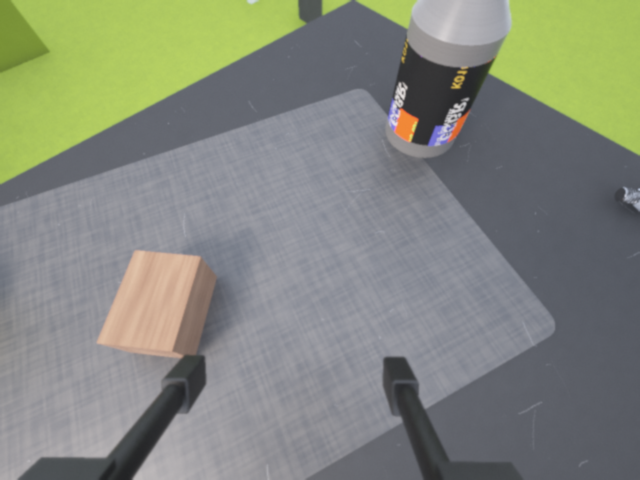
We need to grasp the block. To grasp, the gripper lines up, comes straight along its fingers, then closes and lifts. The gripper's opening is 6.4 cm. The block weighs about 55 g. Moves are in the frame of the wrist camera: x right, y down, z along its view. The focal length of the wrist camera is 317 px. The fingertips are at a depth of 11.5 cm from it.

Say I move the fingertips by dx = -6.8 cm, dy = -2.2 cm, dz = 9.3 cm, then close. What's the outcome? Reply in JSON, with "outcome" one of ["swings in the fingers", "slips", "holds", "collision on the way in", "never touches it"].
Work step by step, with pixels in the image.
Open fingertips: [154, 278] and [251, 279]
Their height above the table: 2.5 cm
Way in: a finger hits the block at [138, 294].
Answer: {"outcome": "collision on the way in"}

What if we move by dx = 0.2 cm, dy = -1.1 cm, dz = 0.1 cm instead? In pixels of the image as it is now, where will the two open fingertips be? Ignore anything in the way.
[213, 338] and [388, 340]

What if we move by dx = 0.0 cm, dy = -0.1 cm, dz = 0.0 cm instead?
[206, 366] and [382, 368]
